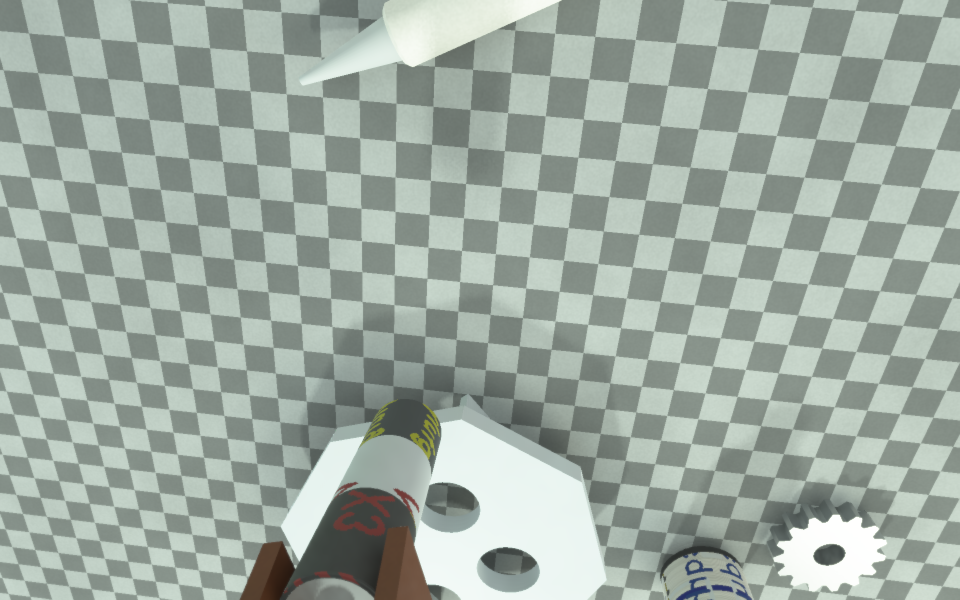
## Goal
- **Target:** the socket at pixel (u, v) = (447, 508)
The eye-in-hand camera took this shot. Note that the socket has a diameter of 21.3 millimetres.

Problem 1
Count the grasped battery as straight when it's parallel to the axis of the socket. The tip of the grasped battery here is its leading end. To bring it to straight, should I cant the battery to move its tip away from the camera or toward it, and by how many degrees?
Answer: Tip toward the camera, 11°

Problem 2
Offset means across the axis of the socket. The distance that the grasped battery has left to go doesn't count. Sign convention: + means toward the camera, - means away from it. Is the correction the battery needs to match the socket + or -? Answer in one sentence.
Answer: The correction is -.

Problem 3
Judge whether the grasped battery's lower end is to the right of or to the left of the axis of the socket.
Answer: left

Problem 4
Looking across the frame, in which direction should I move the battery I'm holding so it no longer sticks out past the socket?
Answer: To the right.
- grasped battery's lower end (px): [407, 430]
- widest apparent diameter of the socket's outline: 66 px
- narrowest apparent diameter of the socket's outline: 49 px
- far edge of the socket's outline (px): [441, 531]
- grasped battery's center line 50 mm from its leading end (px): [358, 558]
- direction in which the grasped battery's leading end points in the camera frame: [0.06, -0.25, 0.97]
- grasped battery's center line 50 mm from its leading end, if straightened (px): [354, 597]
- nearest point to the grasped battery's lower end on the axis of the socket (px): [438, 555]
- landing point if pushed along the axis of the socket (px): [419, 390]
